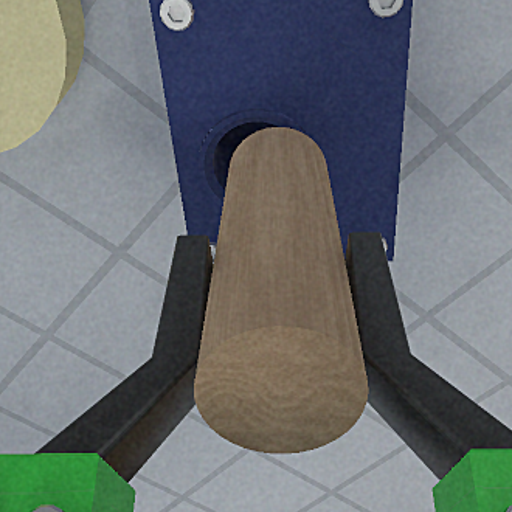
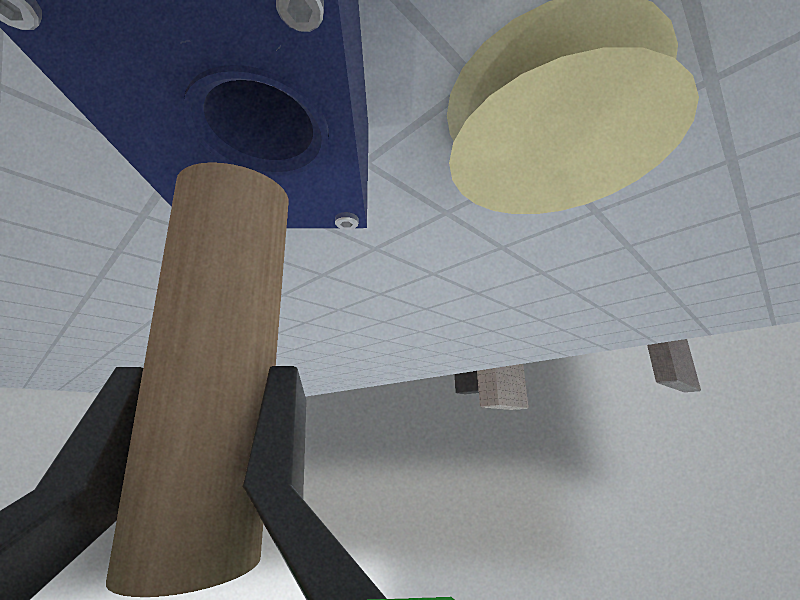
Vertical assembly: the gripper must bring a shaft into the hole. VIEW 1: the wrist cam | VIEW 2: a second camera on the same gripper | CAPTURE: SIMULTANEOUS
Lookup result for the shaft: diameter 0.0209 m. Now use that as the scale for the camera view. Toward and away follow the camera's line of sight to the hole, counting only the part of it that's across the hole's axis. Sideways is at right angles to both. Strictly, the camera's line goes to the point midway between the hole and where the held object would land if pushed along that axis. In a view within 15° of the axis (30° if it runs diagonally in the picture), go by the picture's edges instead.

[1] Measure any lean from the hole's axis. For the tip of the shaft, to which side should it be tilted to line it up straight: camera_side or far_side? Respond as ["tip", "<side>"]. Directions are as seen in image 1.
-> ["tip", "camera_side"]
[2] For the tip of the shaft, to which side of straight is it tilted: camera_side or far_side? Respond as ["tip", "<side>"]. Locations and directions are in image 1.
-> ["tip", "far_side"]
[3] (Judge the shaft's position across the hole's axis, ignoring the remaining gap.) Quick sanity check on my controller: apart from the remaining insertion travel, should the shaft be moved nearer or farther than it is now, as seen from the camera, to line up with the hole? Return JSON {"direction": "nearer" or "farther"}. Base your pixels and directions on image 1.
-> {"direction": "farther"}
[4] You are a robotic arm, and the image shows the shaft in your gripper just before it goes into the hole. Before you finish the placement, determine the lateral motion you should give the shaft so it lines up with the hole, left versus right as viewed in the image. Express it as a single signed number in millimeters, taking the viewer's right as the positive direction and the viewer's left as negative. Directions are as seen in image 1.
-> -5 mm
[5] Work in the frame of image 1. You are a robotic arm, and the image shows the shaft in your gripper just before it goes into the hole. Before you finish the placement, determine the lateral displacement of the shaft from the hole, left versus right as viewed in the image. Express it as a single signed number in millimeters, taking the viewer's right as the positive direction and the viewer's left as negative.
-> +5 mm
